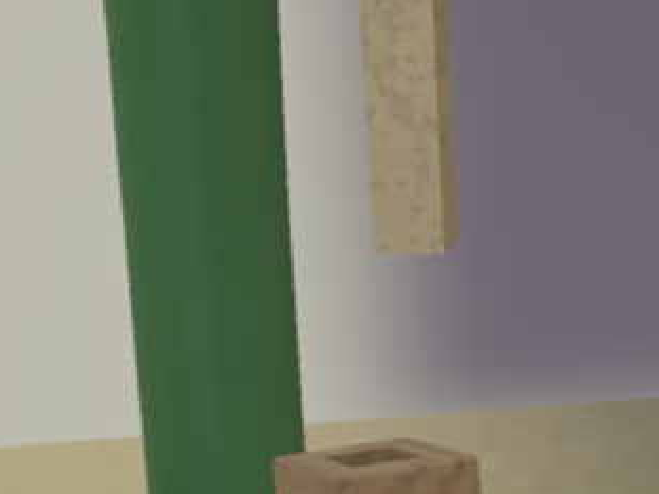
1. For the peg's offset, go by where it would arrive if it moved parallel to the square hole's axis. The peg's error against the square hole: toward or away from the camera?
Away

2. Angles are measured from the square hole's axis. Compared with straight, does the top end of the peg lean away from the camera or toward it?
toward

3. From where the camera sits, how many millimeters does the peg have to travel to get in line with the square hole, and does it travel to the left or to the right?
6.5 mm, to the left

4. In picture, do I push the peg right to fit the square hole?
No

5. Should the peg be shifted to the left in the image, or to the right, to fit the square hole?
It should be shifted to the left.
